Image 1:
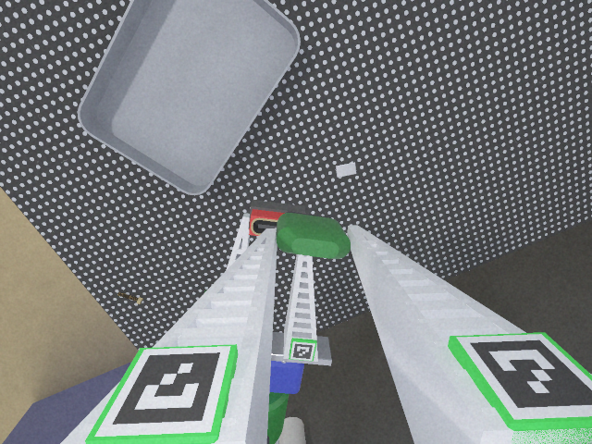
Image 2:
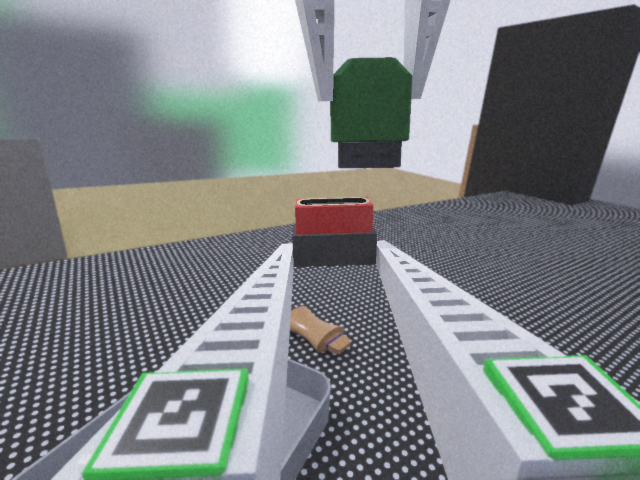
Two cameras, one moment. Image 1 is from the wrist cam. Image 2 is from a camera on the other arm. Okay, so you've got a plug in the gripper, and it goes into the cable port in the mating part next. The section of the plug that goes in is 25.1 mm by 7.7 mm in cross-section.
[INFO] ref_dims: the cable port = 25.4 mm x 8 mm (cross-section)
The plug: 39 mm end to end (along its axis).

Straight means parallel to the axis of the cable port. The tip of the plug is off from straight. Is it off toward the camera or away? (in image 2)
toward
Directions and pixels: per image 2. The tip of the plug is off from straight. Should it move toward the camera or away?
away
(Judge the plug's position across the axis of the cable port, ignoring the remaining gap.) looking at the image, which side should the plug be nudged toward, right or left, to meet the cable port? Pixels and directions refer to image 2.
left
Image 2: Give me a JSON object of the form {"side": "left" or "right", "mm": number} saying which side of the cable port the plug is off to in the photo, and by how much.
{"side": "right", "mm": 14}
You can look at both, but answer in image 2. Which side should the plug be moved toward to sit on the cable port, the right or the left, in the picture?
left
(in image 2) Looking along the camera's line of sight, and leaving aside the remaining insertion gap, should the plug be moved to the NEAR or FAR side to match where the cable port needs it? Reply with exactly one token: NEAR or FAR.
NEAR
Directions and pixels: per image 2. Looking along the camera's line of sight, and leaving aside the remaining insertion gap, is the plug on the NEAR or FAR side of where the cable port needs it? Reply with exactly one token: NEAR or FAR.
FAR
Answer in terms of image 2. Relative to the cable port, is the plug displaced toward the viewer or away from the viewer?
Away from the viewer
